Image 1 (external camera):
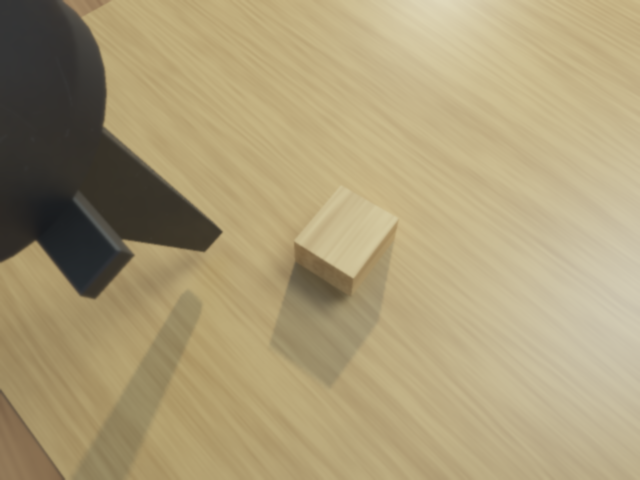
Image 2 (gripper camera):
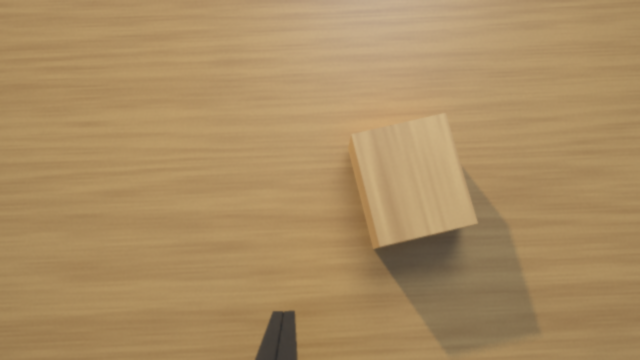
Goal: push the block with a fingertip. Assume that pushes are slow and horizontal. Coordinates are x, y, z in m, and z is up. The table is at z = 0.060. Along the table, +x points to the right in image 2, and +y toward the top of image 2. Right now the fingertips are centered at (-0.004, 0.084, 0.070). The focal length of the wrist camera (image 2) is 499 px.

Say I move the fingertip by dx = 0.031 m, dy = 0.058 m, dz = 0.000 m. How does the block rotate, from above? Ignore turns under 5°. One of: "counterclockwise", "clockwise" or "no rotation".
clockwise
